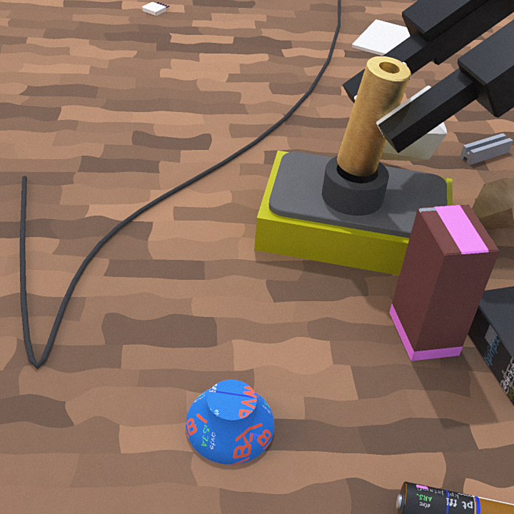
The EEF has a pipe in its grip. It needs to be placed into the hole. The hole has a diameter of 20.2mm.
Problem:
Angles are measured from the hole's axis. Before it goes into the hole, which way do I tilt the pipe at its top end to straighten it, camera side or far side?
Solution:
Far side
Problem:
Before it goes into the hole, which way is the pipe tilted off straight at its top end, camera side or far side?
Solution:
Camera side
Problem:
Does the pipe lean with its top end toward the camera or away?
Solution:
toward
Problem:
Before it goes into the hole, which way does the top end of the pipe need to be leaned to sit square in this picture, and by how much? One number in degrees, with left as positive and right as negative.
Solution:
6.7°
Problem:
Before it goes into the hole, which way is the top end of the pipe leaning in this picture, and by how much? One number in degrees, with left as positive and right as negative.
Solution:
-6.7°
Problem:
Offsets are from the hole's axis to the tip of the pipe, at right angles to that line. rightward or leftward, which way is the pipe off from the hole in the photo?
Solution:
leftward
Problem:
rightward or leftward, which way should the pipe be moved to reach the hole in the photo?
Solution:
rightward
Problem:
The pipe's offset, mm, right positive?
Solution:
-0.9 mm
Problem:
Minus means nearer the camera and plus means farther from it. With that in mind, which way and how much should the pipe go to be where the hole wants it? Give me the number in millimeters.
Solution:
-2.5 mm
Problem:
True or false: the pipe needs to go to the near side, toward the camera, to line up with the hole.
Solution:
True
